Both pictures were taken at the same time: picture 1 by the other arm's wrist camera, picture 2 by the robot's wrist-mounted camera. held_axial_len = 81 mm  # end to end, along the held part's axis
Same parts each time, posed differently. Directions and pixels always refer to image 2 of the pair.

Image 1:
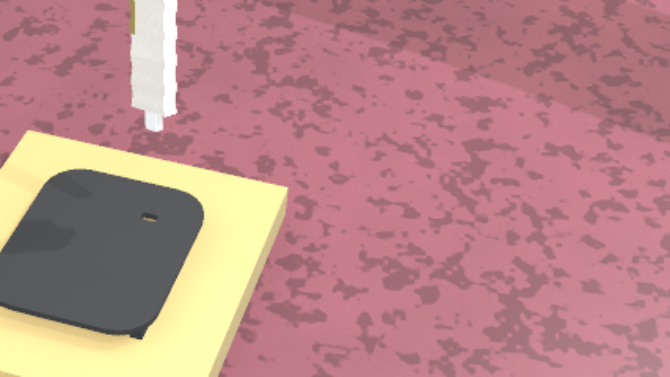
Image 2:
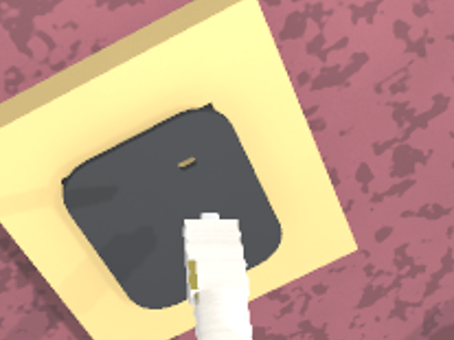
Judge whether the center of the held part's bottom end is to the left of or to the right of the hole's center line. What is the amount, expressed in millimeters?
Left, 0.1 mm

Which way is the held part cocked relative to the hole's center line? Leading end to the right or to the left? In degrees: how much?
Right, 7°

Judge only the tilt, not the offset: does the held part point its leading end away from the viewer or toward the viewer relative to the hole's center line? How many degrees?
Away, 16°

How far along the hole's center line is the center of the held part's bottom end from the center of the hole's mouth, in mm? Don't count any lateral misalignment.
23.7 mm

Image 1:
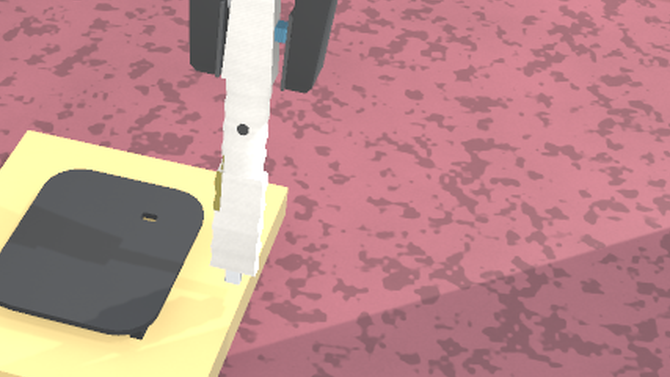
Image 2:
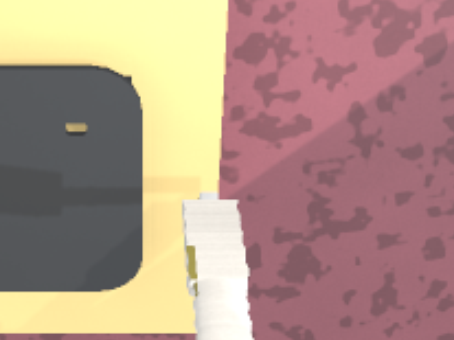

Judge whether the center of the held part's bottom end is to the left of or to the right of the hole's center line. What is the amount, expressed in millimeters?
Right, 26.6 mm

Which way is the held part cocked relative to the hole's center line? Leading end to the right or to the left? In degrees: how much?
0°

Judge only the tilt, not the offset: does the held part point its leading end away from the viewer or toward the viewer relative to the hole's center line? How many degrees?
Away, 1°

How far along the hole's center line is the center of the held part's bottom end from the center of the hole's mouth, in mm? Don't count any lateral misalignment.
0.2 mm

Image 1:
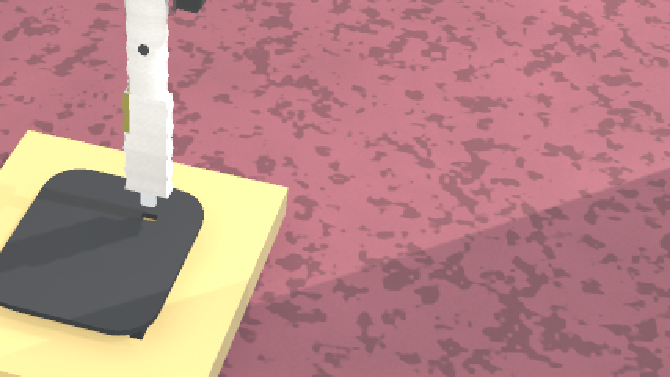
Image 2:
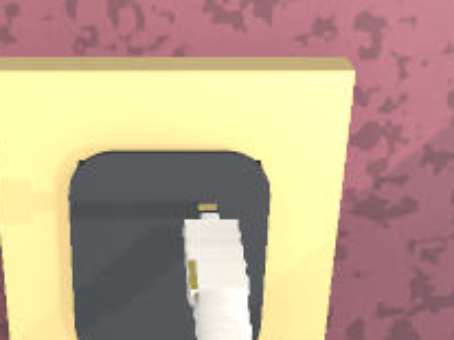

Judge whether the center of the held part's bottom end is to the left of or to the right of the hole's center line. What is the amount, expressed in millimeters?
0.0 mm

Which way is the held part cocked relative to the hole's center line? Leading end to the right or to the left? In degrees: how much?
0°

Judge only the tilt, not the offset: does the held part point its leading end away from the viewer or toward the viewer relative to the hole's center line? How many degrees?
0°

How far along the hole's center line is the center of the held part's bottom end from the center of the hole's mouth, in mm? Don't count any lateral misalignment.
4.2 mm
